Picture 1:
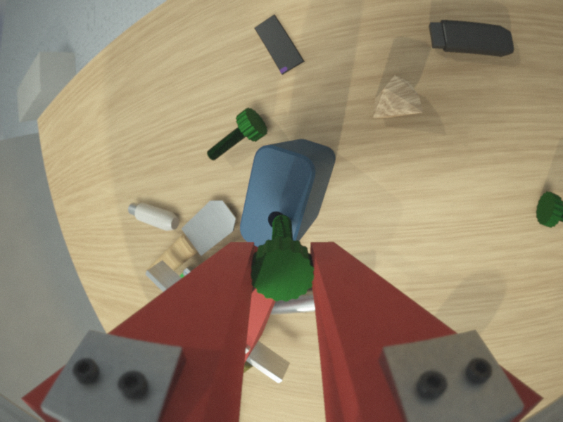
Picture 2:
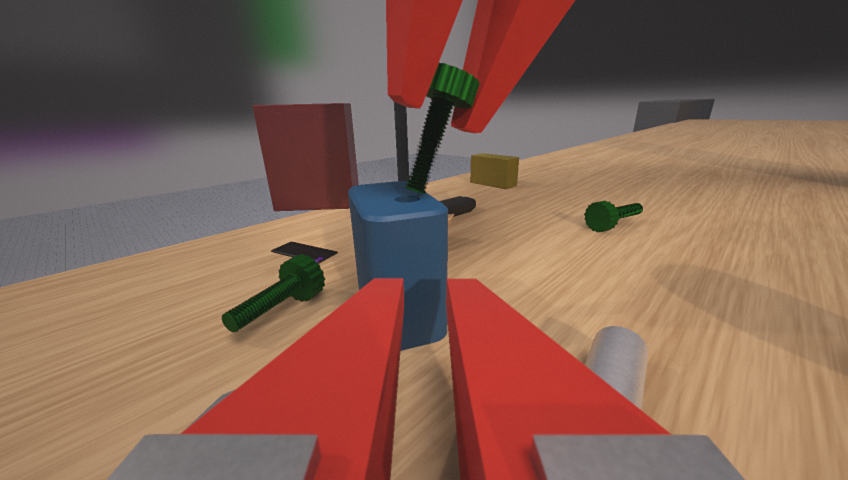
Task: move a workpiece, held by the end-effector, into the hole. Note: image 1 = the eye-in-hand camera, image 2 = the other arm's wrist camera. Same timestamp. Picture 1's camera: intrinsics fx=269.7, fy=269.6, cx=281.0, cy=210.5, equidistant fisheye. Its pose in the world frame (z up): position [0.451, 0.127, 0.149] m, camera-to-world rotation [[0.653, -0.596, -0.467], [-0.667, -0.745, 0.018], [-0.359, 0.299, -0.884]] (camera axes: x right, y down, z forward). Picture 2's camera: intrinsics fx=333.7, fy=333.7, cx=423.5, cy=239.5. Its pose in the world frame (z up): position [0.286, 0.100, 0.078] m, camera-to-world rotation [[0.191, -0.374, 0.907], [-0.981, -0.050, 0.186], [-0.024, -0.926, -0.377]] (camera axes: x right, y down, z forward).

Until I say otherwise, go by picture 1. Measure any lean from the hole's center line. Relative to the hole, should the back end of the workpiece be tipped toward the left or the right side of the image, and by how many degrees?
Toward the left side, 20.9 degrees

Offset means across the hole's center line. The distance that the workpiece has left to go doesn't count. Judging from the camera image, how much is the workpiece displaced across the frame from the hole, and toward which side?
3.3 mm toward the right

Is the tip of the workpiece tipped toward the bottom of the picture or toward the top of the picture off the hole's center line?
up

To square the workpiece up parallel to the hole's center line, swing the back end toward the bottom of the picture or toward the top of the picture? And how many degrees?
up, 3.1°
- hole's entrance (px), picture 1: x=277, y=220
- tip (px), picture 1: x=282, y=223
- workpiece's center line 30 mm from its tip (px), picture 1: x=282, y=261
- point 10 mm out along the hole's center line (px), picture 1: x=267, y=229
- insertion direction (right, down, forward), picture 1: [0.36, -0.30, 0.88]
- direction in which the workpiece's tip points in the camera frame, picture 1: [0.00, -0.37, 0.93]
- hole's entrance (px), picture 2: x=407, y=199
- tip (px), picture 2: x=414, y=190
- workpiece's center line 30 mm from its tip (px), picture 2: x=442, y=101
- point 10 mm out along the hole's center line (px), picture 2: x=406, y=169
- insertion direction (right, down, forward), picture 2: [0.02, 0.93, 0.38]
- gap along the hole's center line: 2.3 mm
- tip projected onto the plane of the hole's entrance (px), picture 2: x=415, y=197
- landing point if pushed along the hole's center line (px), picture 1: x=284, y=221

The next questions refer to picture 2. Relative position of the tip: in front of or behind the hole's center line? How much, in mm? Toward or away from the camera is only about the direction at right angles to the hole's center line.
behind, 1.9 mm

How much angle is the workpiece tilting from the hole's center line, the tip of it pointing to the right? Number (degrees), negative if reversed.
-19.5

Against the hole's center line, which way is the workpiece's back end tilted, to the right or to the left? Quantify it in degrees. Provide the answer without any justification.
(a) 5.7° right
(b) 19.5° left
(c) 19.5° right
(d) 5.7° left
c
